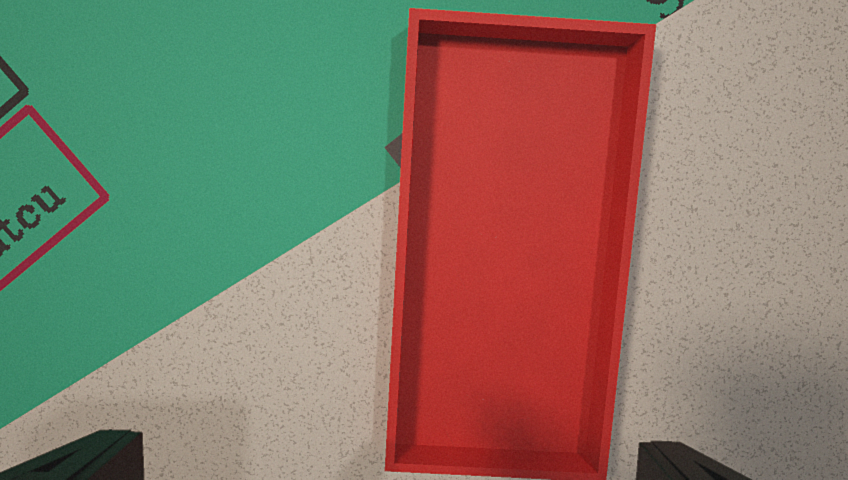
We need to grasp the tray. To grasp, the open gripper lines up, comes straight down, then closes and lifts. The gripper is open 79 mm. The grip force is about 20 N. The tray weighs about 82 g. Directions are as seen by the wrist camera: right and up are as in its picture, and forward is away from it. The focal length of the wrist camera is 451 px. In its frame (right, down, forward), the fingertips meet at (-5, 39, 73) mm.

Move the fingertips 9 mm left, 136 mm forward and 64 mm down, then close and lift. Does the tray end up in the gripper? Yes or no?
No
